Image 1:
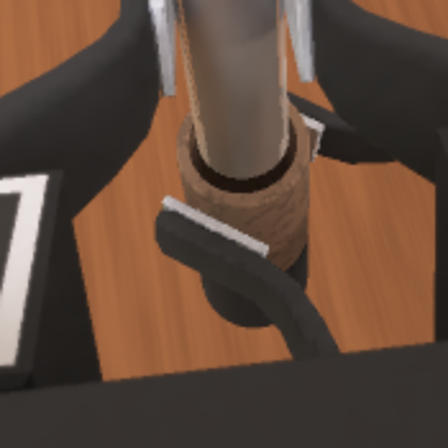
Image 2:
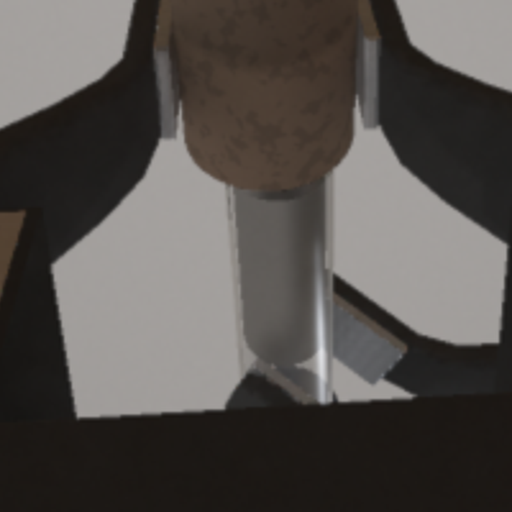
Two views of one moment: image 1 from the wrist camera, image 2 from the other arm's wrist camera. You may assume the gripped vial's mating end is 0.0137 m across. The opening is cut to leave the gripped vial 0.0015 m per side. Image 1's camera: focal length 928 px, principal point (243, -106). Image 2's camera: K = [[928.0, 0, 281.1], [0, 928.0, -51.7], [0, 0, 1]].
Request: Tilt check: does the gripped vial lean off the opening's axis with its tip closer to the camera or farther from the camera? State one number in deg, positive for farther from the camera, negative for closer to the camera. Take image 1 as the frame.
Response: -0.1

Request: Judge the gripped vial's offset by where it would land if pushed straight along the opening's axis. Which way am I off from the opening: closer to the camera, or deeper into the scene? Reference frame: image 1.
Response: Closer to the camera.

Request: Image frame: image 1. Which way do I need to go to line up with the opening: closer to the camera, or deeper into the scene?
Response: Deeper into the scene.

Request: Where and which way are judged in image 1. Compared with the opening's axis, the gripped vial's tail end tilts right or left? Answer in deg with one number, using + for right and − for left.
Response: -0.4
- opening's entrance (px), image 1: (242, 142)
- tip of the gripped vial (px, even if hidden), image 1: (243, 139)
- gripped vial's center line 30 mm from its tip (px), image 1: (230, 19)
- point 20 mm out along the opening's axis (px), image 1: (236, 69)
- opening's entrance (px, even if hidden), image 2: (269, 130)
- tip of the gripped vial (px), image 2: (278, 152)
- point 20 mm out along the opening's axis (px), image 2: (273, 243)
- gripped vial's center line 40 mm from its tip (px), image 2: (285, 355)
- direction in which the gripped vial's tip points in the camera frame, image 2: [-0.02, -0.85, -0.53]
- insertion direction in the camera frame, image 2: [-0.02, -0.85, -0.52]
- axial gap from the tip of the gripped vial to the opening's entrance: 3.1 mm
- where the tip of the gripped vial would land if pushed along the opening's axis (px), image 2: (277, 133)
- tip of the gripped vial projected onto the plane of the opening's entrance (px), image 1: (244, 149)
